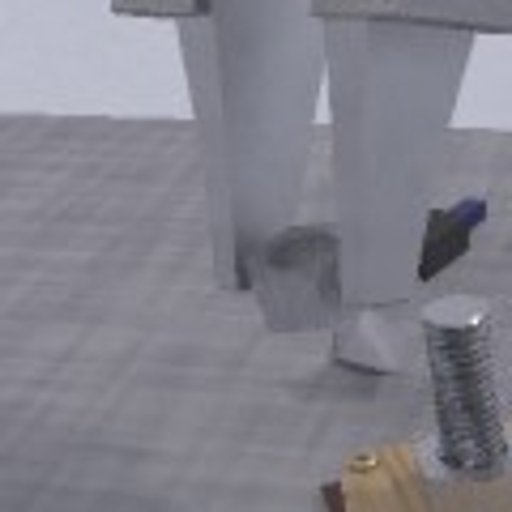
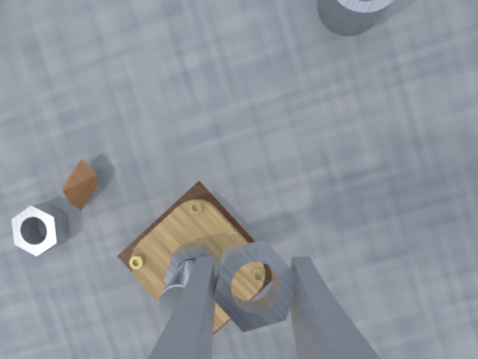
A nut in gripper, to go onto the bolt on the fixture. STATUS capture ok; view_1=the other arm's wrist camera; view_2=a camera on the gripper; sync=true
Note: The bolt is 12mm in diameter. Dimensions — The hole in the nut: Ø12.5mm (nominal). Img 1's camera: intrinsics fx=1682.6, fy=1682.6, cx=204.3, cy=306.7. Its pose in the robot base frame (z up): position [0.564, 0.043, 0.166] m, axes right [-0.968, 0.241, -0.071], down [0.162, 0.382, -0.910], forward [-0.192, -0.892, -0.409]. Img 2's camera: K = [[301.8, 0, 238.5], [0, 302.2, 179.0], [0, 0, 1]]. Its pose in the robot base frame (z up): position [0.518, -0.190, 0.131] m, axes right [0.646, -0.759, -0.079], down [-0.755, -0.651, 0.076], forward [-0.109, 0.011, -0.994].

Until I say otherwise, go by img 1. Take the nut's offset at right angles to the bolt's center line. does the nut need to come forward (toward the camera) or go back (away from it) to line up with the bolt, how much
forward, 4.5 mm
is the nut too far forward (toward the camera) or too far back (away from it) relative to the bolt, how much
too far back, 4.5 mm
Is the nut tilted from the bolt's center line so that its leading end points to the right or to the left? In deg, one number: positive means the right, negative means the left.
+8
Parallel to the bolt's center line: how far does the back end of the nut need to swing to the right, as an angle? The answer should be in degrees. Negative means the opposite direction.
+8
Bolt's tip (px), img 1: (454, 309)
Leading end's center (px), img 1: (318, 302)
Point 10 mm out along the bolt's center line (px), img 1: (447, 255)
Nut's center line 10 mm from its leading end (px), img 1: (301, 252)
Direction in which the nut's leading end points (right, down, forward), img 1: [0.31, 0.85, 0.43]
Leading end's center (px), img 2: (250, 278)
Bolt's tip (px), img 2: (177, 304)
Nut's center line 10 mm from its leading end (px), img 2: (255, 287)
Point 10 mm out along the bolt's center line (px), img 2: (169, 320)
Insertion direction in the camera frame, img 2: [0.00, 0.00, 1.00]
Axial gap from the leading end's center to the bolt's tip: 2.9 mm
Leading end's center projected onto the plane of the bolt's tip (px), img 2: (250, 275)
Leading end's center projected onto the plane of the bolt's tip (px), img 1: (320, 317)
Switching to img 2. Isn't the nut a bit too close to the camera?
Yes
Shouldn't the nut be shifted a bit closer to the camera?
No
